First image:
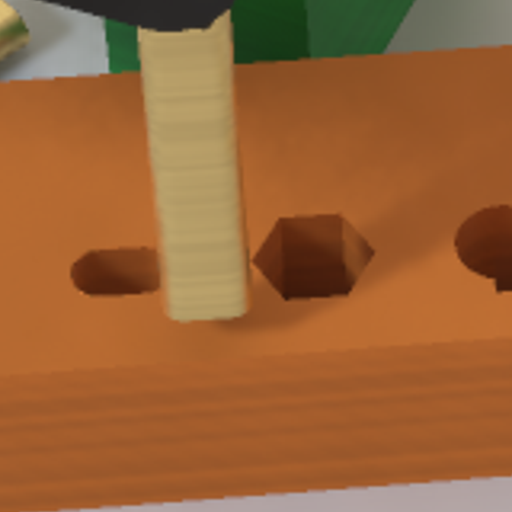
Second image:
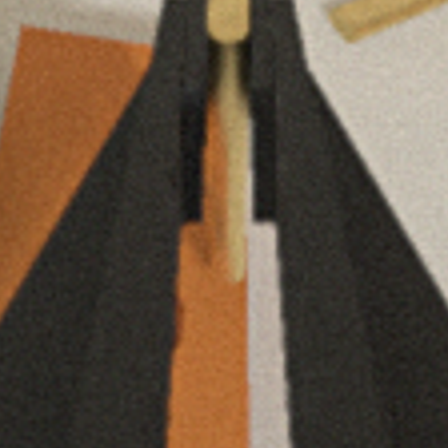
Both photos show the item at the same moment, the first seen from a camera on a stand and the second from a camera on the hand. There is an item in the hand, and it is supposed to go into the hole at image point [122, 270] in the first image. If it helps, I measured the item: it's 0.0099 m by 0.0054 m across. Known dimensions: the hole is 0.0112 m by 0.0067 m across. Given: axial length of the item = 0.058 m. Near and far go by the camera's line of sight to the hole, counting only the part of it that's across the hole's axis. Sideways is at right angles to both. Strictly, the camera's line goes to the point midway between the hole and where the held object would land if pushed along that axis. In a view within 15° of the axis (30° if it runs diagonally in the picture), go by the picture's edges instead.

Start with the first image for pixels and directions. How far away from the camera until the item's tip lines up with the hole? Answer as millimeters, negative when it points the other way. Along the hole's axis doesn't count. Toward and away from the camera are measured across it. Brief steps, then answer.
The first image: leading end at x=207, y=306, hole at x=122, y=270
The second image: leading end at x=228, y=255, hole at x=162, y=317
Let g be the gap along the axis, d the offset away from the first image's camera, and s the offset to the right in the first image
s ≈ 8.9 mm
In the first image it looks -4.9 mm out along the axis: 0.64 g + 0.77 d - 0.01 s = -4.9
In the second image it looks 5.8 mm across the axis (right is positive): -0.93 d - 0.37 s = 5.8
Solving: g = 4.2 mm, d = -9.8 mm
=> 9.8
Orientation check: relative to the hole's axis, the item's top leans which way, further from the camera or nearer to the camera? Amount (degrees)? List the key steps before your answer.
If it were straight, the item would be seen about 40° from end-on
It's seen about 54° from end-on
Its top leans 54 - 40 = 14° further from the camera, so its leading end points nearer to the camera
=> Further, 14 degrees
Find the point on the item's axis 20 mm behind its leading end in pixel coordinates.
x=195, y=156
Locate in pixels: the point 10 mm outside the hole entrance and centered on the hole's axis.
x=115, y=212
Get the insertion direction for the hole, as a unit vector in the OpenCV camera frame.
[-0.01, 0.63, 0.78]
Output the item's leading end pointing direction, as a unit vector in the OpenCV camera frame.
[0.01, 0.80, 0.60]
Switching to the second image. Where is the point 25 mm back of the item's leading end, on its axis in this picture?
x=228, y=164
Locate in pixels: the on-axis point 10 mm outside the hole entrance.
x=176, y=285
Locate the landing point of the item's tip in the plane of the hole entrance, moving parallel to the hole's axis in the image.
x=222, y=269
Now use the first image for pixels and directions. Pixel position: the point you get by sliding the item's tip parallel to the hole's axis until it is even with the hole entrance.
x=210, y=330
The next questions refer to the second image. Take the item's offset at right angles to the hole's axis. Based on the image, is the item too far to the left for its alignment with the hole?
No
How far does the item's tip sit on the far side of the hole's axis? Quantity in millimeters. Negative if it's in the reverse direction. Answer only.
12.1
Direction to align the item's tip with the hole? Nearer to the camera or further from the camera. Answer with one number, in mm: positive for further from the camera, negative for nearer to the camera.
-12.1
